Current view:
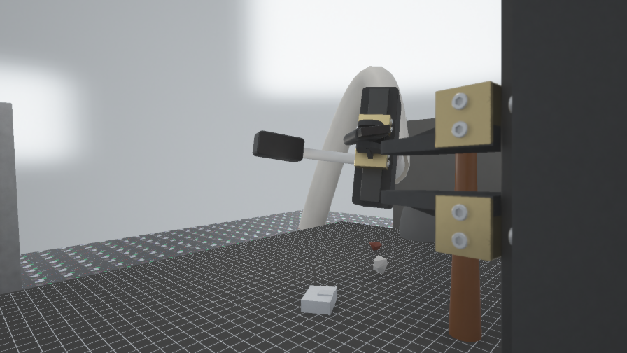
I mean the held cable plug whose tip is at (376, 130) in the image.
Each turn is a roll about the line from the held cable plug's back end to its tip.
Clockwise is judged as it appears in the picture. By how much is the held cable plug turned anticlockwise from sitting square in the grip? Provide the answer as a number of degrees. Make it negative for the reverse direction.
+16

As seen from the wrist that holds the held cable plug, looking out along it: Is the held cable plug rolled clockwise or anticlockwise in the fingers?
clockwise

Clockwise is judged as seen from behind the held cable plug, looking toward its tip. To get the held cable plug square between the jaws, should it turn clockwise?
no
